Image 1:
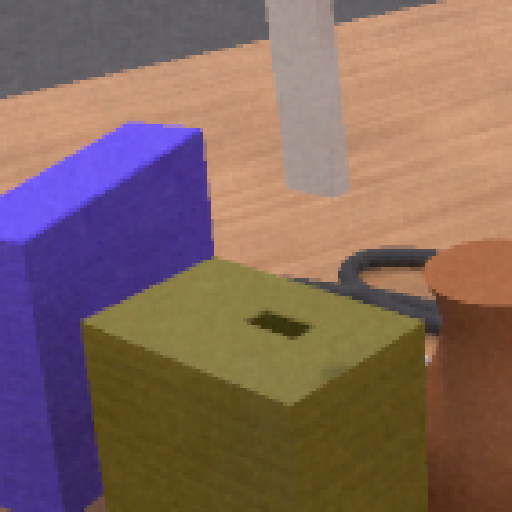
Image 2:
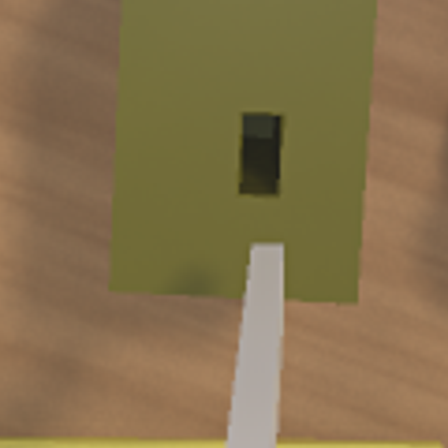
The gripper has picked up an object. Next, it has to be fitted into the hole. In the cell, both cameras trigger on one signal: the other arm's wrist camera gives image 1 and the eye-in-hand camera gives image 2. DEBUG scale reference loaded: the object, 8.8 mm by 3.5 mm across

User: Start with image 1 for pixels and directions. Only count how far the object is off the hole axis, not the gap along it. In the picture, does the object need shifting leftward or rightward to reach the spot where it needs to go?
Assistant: It needs shifting leftward.
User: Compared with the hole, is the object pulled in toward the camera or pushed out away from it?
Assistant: Pulled in
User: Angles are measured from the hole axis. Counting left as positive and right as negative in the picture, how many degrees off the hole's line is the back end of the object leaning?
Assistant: 2°
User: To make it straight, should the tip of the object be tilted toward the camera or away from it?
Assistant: The tip should be tilted 2° toward the camera.
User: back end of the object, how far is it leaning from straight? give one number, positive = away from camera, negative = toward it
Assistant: -2°
